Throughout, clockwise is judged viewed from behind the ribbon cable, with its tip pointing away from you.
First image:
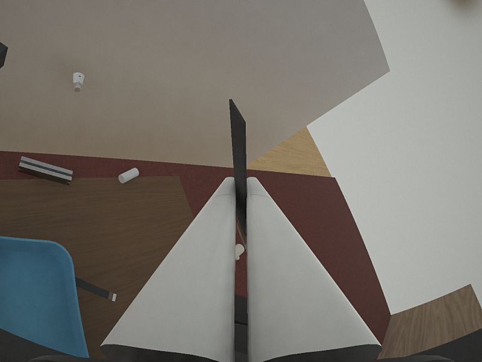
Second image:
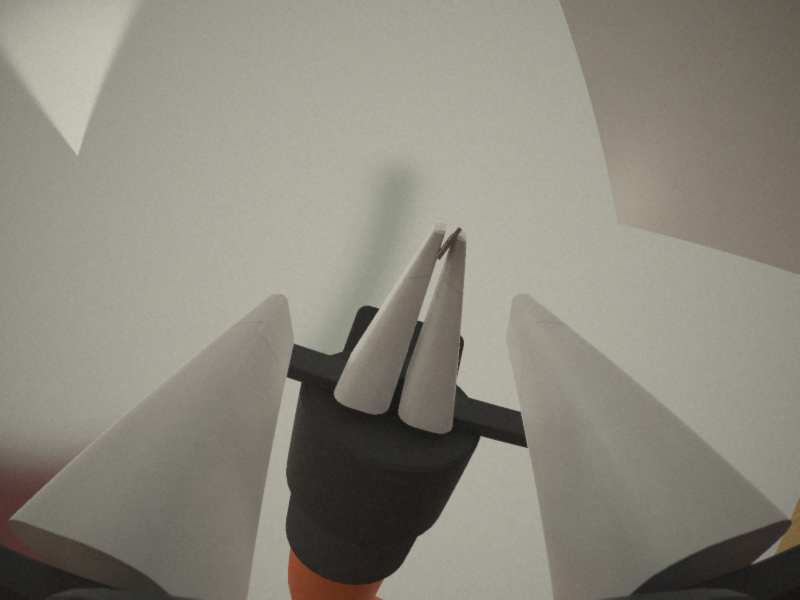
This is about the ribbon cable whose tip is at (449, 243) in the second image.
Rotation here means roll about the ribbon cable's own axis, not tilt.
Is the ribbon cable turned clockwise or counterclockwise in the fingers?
counterclockwise
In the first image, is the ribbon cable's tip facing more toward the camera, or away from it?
away
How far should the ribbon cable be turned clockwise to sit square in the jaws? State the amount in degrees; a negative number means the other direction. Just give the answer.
19
